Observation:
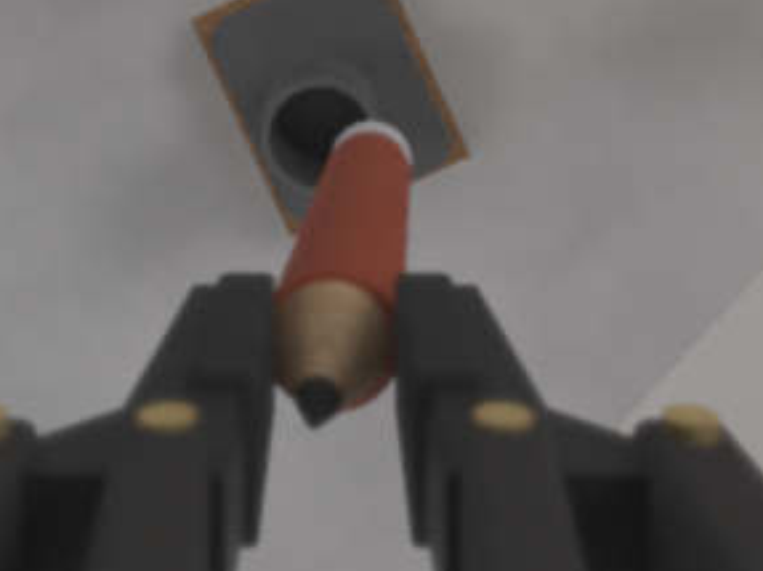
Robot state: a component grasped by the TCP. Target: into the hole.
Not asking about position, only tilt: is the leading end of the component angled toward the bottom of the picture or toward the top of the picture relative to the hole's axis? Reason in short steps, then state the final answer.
Leading end at [371, 160]
50 mm back along its center line: [359, 214]
If it were straight, that would be at [382, 224]
The difference has a component of 9.7 px toward the top of the picture
At about 5.72 px/mm, that's 9.7 / 5.72 = 1.7 mm
Its rear end leans asin(1.7 / 50) = 2° that way, so its leading end points toward the bottom of the picture
=> Down

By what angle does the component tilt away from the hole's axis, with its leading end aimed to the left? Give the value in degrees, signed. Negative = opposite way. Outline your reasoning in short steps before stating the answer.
Leading end at [371, 160]
50 mm back along its center line: [359, 214]
If it were straight, that would be at [382, 224]
The difference has a component of 22.4 px to the left
At about 5.78 px/mm, that's 22.4 / 5.78 = 3.9 mm
Its rear end leans asin(3.9 / 50) = 4° that way, so its leading end points to the right
=> -4

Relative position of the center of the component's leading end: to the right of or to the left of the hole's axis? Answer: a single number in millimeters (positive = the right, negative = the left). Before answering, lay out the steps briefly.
Leading end at [371, 160], hole at [320, 137]
Gap along the axis ≈ 36.2 mm
Pushed straight in, it lands at [366, 127]
Its miss has a component of 45.7 px to the right
Scale that way ≈ 4.13 px/mm
Offset = 45.7 / 4.13 = 11.1 mm
=> 11.1
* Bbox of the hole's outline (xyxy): [269, 86, 371, 188]
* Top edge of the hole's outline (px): [320, 86]
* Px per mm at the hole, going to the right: 4.1
